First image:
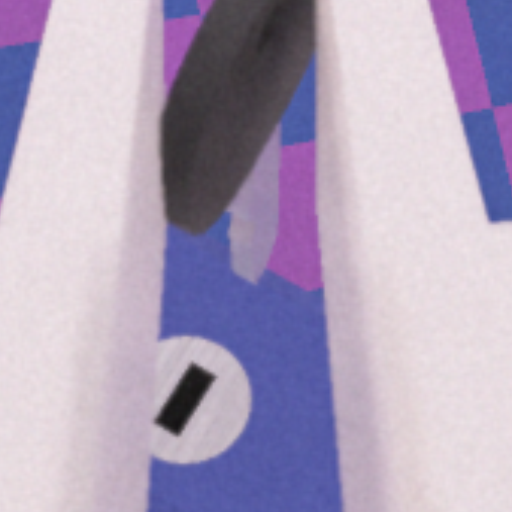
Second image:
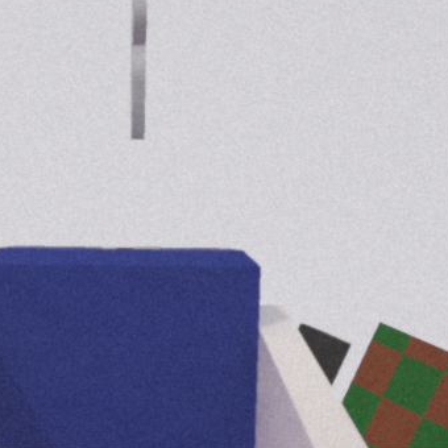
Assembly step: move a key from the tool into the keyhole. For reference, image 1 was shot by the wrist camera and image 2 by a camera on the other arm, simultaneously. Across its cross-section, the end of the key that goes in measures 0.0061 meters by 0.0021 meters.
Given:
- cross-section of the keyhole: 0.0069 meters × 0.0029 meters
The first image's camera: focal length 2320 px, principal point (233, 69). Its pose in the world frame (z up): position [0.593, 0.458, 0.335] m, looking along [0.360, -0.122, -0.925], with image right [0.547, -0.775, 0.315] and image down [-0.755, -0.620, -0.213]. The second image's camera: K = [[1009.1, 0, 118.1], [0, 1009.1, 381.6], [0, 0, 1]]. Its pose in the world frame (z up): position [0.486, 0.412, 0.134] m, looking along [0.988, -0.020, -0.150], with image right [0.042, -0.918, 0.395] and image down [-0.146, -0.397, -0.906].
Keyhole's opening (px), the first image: (185, 399)
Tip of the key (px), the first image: (250, 269)
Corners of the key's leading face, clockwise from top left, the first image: (244, 255), (266, 266), (256, 283), (234, 273)
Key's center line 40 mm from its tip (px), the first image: (250, 68)
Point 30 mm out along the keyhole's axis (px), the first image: (175, 284)
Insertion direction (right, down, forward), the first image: [0.01, 0.43, 0.90]
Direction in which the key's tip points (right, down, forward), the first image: [0.01, 0.43, 0.90]
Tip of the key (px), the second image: (137, 139)
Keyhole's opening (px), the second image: (123, 248)
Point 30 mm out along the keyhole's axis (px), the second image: (125, 48)
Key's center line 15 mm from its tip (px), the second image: (138, 42)
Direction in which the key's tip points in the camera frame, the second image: [-0.01, 0.99, 0.15]
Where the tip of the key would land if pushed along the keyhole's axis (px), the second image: (136, 247)
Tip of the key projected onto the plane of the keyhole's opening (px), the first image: (250, 336)
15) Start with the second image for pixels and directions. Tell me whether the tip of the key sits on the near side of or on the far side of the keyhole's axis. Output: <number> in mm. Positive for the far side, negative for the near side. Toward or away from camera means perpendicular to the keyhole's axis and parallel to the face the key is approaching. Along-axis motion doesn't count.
8
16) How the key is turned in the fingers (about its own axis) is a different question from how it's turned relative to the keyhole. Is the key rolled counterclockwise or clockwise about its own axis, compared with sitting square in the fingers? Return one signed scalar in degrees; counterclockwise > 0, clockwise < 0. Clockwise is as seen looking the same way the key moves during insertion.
-28
